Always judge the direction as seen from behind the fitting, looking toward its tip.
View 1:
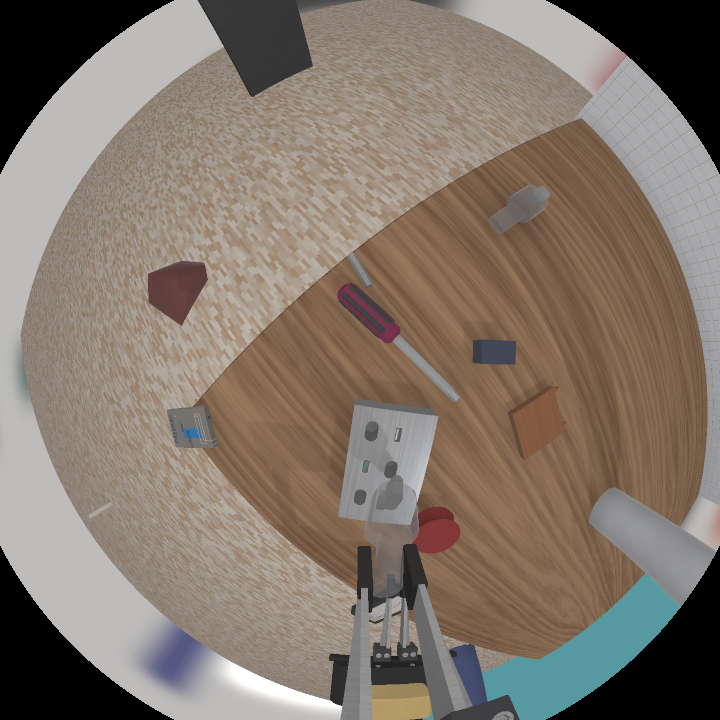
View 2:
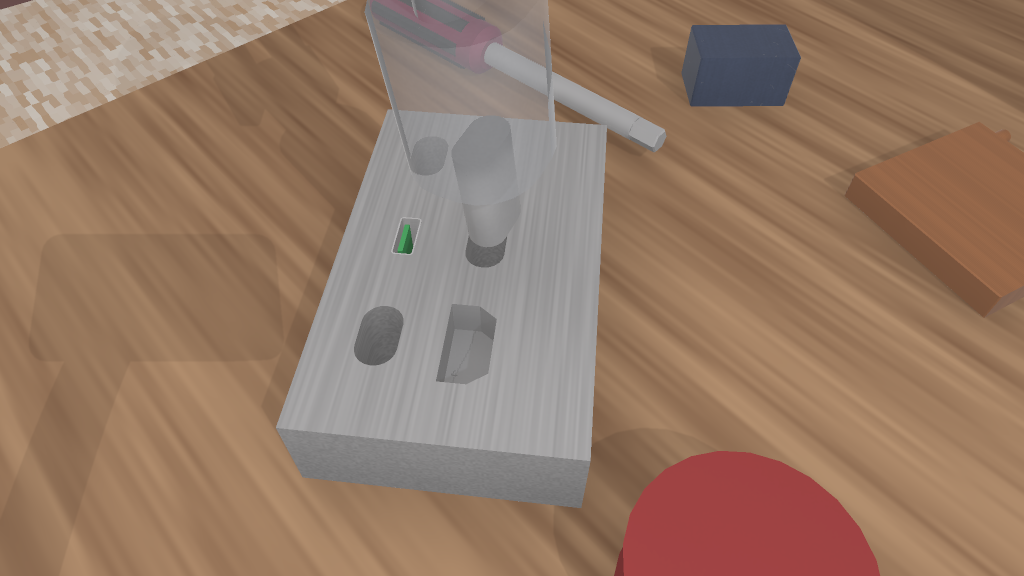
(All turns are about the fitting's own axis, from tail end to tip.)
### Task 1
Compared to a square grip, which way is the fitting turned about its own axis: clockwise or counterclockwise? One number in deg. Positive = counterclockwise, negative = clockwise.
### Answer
-29
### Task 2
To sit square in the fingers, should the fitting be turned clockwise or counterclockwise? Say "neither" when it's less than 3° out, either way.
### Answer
Counterclockwise
